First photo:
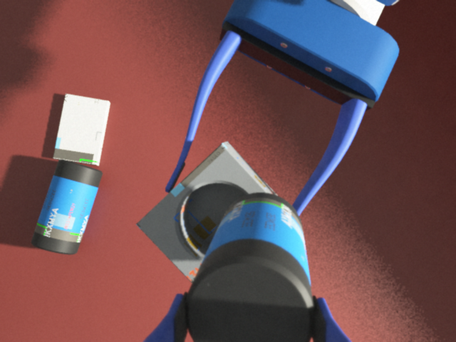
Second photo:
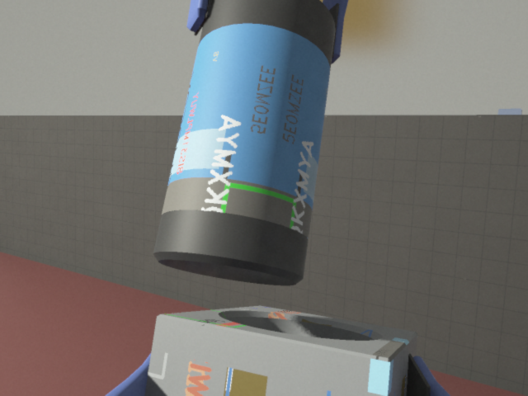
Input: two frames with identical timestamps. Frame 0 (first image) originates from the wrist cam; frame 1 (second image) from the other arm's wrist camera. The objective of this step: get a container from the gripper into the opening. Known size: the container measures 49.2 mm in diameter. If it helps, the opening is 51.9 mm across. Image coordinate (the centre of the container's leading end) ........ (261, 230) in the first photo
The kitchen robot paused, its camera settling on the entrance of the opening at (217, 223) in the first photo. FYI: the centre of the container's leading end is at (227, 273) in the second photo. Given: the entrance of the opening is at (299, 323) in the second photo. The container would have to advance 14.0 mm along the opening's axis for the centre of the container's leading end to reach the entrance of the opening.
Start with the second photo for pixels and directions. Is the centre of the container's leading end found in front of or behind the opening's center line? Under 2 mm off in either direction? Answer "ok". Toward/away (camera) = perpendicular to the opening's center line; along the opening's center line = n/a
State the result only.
in front

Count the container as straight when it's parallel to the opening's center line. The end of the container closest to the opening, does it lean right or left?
It leans left.

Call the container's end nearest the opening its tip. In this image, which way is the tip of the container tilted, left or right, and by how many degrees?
Left, 2 degrees

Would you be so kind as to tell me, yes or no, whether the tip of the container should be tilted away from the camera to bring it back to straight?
Yes

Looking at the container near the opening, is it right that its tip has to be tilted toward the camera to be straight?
No
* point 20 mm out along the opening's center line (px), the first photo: (214, 230)
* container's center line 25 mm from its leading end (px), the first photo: (259, 246)
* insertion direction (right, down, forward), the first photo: [0.06, -0.10, 0.99]
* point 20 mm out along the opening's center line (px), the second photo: (305, 265)
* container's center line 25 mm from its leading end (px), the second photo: (240, 200)
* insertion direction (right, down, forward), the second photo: [-0.12, 0.98, -0.14]
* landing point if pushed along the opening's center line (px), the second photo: (221, 317)
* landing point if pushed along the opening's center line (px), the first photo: (260, 225)

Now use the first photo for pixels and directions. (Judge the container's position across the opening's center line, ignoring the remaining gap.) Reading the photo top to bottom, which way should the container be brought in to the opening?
Toward the top

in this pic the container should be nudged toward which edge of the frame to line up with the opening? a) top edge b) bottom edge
a

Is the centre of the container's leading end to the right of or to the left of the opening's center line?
right

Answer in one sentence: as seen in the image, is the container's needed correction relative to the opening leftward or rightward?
Its needed correction is leftward.
